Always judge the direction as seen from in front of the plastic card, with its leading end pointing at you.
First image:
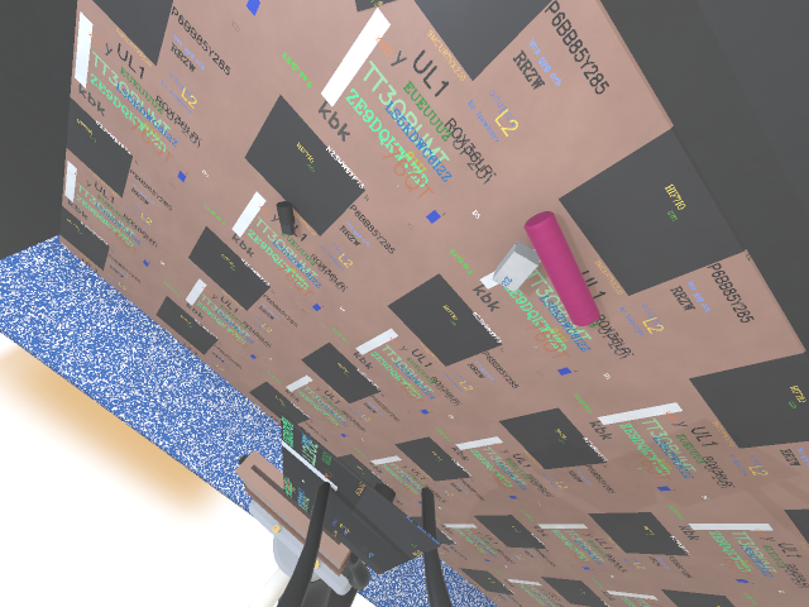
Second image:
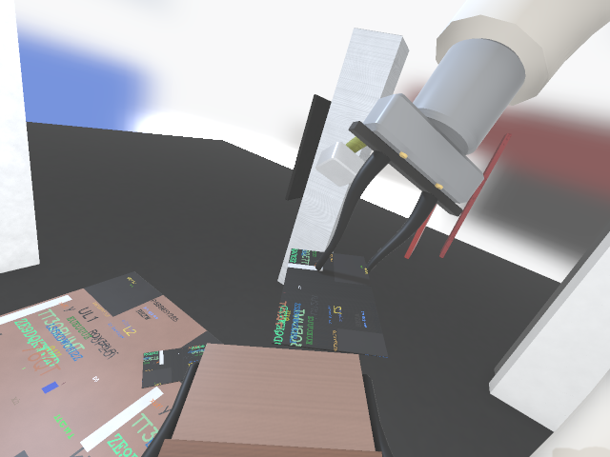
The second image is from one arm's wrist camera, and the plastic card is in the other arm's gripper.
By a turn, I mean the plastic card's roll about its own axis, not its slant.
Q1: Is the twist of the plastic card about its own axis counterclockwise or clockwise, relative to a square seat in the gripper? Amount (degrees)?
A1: counterclockwise, 31.6°

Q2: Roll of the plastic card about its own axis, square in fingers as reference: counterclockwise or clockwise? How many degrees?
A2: counterclockwise, 31.6°
